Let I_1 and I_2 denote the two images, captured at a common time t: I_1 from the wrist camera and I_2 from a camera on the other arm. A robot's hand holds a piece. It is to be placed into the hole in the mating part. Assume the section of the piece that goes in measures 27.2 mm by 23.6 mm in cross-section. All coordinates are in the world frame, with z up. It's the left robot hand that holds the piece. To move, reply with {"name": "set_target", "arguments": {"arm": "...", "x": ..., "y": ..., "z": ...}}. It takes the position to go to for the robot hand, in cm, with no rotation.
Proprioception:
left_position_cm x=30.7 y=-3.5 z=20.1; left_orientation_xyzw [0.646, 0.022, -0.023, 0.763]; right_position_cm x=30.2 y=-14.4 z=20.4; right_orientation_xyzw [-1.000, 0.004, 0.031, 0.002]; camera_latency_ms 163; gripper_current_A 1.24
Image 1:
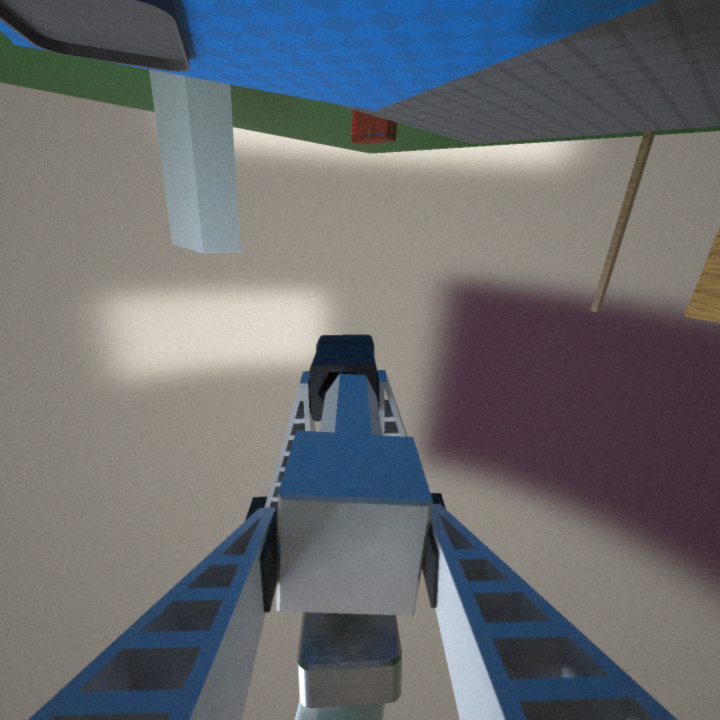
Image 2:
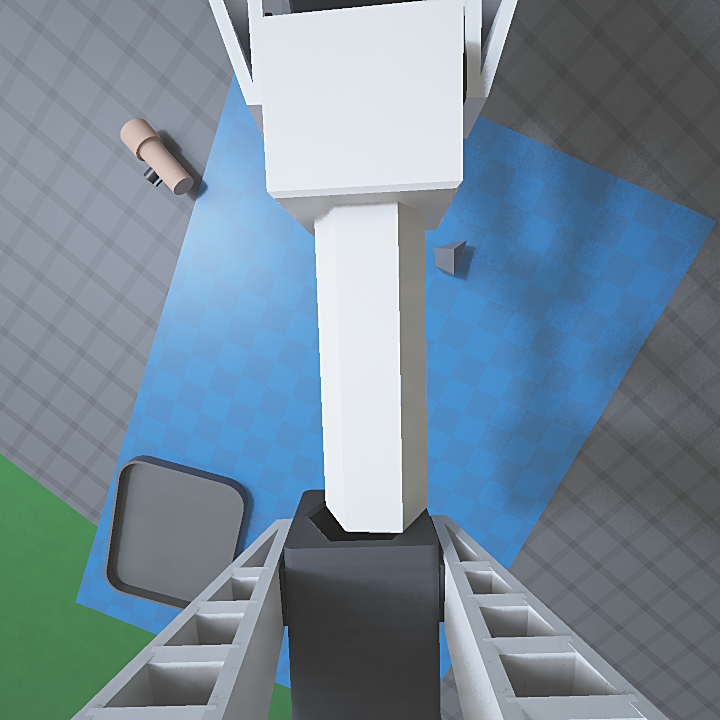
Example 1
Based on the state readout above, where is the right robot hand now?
x=30.2 y=-14.4 z=20.4
